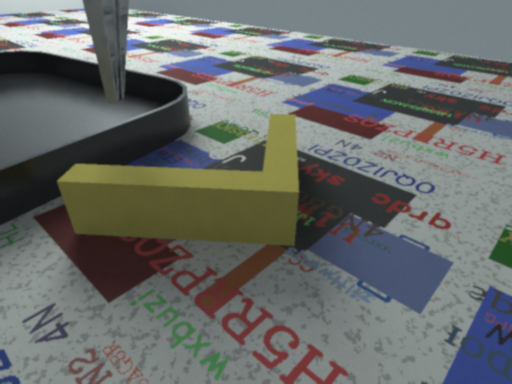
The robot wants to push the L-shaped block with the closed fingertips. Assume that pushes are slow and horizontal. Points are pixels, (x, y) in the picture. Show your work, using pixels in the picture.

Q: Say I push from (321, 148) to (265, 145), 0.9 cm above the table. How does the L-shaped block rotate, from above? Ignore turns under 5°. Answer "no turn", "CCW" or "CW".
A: Center of mass: (228, 184)
Looking along the push, its line passes 6.1 cm right of the center of mass.
Pushing on the right turns it counterclockwise.
Answer: CCW
